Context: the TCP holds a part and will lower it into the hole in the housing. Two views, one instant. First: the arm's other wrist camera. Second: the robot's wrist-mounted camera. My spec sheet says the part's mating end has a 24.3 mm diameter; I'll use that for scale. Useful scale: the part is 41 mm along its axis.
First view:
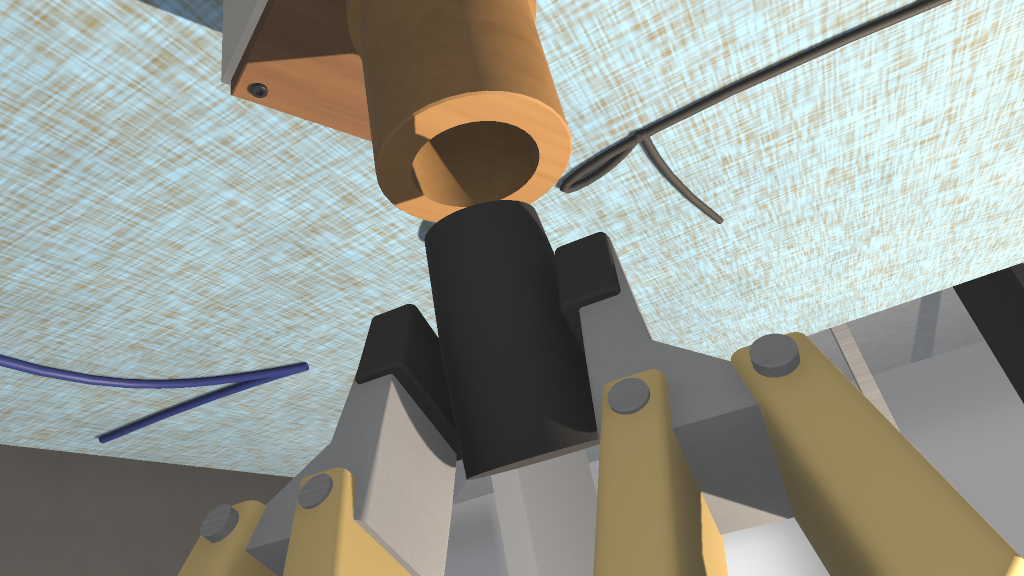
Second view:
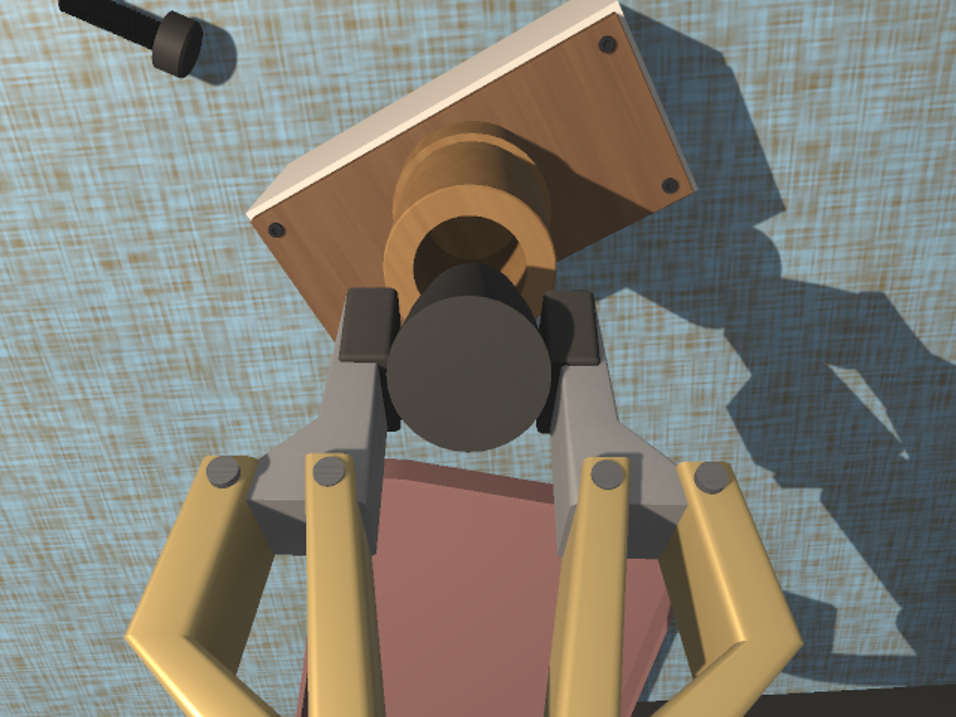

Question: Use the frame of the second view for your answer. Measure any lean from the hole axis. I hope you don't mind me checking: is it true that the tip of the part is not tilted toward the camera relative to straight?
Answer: Yes
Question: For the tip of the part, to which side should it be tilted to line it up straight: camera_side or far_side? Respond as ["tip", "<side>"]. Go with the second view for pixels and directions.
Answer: ["tip", "camera_side"]
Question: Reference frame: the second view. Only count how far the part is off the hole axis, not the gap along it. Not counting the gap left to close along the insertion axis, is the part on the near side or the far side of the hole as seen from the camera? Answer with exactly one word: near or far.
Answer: far
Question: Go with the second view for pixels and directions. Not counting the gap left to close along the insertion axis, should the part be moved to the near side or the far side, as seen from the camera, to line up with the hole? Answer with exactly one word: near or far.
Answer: near
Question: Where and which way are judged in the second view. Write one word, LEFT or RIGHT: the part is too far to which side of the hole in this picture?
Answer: RIGHT
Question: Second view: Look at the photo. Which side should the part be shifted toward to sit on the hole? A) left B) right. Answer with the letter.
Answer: A
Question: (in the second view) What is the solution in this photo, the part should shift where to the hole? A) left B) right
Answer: A
